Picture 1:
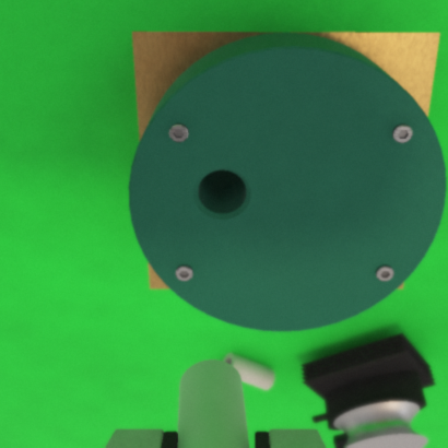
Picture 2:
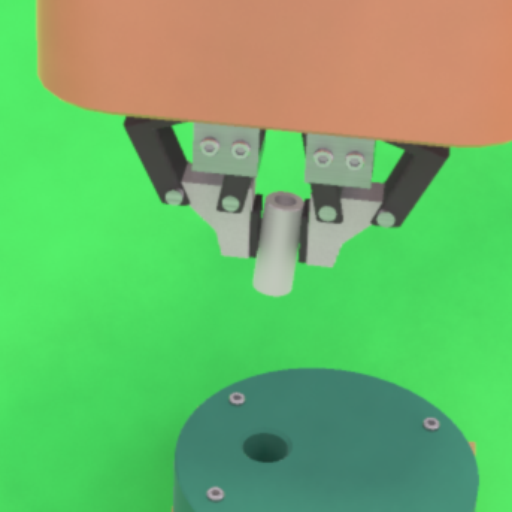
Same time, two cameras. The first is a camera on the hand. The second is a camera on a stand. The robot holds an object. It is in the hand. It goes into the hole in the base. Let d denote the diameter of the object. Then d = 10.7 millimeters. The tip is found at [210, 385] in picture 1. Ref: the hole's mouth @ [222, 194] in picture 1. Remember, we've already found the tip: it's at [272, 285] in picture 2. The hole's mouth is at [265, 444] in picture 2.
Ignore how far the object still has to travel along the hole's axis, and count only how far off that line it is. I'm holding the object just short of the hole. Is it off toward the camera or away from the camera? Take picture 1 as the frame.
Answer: It's off away from the camera.

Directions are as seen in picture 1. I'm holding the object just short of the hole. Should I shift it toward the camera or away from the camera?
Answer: I should shift it toward the camera.

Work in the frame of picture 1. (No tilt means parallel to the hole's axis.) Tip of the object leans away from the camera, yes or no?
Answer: Yes

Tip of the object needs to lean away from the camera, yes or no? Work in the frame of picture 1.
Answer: No

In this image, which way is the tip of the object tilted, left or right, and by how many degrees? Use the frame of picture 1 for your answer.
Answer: Left, 4 degrees

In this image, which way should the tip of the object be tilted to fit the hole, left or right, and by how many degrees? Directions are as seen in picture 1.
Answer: Right, 4 degrees

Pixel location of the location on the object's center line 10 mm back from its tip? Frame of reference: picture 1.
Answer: [212, 433]

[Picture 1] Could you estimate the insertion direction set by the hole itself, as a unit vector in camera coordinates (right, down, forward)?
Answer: [-0.01, -0.37, 0.93]

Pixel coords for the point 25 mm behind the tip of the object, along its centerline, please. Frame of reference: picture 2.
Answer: [284, 205]

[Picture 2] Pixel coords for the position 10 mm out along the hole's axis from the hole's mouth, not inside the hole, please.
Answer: [267, 418]

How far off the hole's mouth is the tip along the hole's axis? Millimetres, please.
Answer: 61 mm

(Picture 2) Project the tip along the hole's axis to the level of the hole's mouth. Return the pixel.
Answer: [261, 458]

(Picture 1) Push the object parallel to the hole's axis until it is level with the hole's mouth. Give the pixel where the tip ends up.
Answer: [220, 213]

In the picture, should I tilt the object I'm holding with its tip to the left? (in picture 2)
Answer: No

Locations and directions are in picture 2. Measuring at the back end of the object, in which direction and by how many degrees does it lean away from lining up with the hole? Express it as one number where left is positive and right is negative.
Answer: -4°
